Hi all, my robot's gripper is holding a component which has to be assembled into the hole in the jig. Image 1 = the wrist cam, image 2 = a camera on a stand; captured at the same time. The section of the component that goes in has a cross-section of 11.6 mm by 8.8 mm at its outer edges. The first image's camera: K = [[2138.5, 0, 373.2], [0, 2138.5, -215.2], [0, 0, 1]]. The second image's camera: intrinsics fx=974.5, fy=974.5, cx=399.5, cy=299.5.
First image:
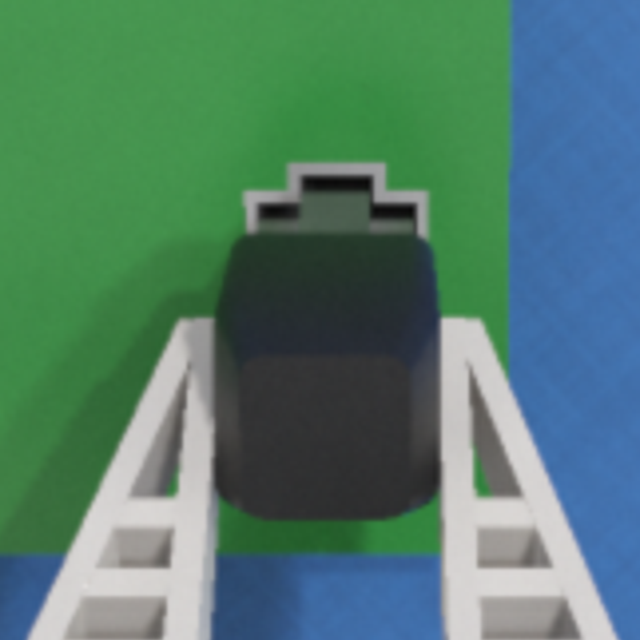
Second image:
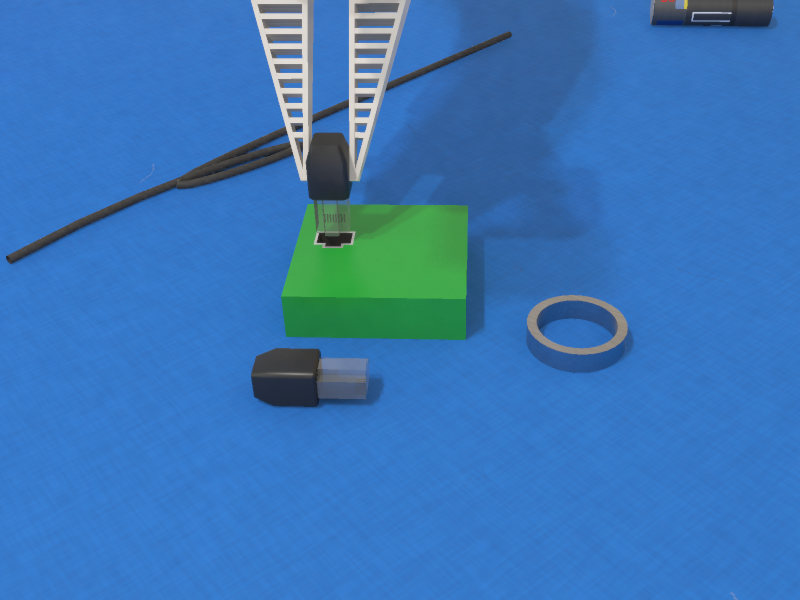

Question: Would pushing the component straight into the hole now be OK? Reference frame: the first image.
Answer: Yes. It's lined up and straight, so guide it straight in.
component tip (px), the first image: [335, 263]
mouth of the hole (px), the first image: [336, 248]
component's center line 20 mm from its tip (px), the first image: [330, 353]
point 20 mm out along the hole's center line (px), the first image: [331, 333]
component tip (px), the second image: [334, 228]
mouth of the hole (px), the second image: [334, 238]
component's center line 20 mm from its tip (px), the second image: [330, 178]
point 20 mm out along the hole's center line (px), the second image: [330, 188]
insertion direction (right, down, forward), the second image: [0.03, 0.82, 0.58]
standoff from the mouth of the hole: 4.0 mm
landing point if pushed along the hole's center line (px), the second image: [334, 238]
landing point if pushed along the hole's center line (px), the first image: [336, 248]
